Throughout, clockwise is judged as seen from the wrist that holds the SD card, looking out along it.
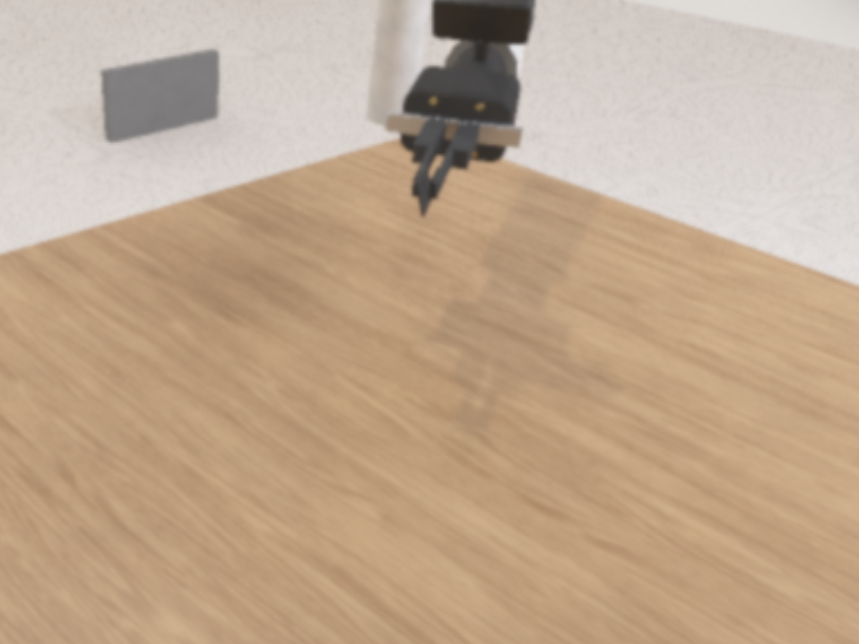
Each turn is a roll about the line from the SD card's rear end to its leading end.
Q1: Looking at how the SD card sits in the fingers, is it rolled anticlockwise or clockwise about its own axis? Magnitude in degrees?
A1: 17° clockwise

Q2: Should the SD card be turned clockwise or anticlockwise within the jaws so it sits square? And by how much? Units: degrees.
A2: 17° anticlockwise
